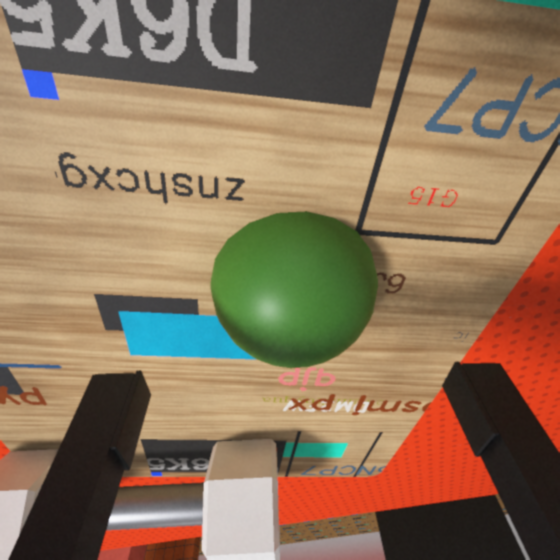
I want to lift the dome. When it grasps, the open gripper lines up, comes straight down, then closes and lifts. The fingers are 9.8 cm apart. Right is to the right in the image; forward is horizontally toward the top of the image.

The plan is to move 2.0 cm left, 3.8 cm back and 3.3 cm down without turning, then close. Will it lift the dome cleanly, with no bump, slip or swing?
No
